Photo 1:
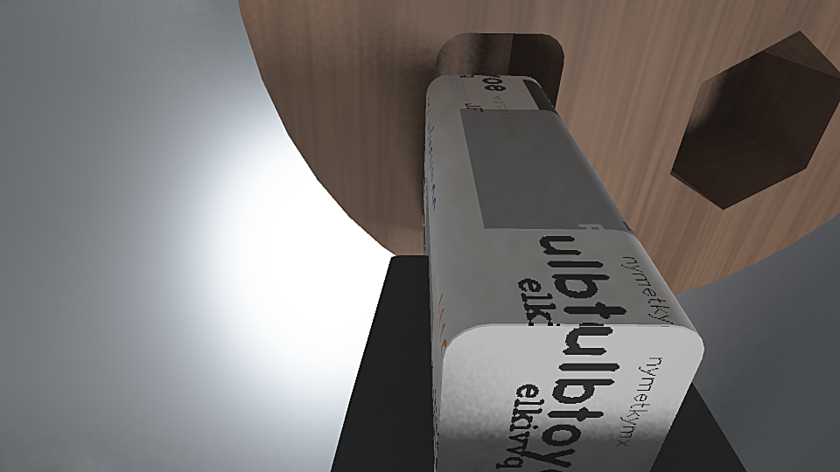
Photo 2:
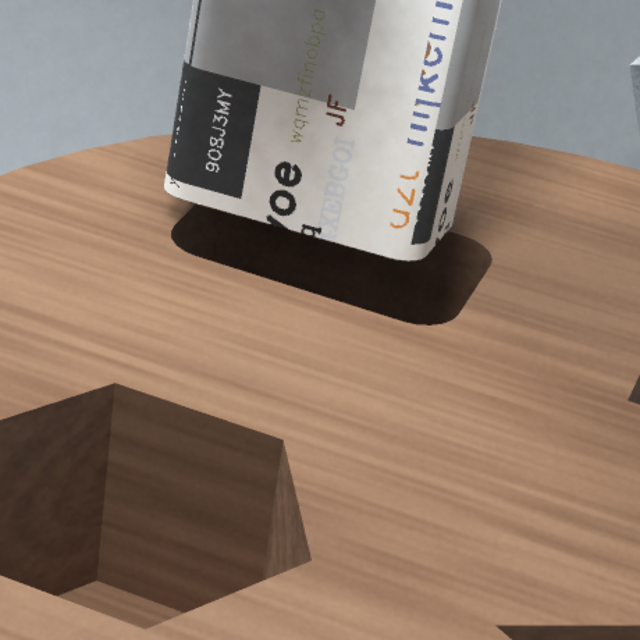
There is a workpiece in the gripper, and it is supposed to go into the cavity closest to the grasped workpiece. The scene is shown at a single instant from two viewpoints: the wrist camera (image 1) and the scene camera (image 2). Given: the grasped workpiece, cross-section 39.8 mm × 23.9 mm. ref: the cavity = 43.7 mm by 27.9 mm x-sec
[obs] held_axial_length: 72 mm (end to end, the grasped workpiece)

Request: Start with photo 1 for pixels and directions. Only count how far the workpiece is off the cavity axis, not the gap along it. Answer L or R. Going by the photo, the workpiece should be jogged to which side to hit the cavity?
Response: R

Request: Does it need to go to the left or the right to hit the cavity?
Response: right

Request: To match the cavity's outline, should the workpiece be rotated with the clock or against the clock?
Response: with

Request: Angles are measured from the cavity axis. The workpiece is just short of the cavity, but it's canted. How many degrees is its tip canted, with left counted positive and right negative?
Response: -9.5°

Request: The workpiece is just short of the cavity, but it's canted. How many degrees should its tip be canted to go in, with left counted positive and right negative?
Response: +9.5°

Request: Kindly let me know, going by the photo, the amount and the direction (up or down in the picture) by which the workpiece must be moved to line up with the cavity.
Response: Up, 5 mm

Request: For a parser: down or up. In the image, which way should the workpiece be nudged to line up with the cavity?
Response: up
